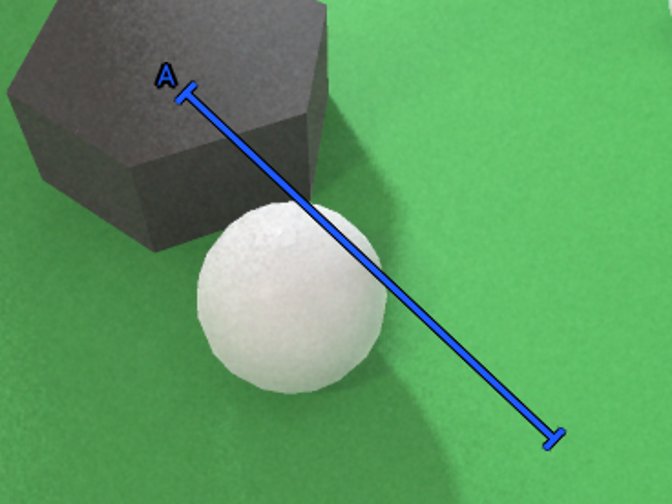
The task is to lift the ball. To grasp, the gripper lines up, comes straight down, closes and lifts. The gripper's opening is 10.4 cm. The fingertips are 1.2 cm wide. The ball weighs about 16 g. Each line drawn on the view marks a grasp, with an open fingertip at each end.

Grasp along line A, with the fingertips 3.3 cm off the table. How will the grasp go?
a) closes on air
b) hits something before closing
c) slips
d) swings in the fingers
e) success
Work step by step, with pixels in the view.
Open fingertips: (186, 92) and (554, 439)
Way in: clear.
The fingers overlap it by 0.4 cm from their tips.
They meet a corner or a slope.
That's too steep for friction to hold.
Answer: c
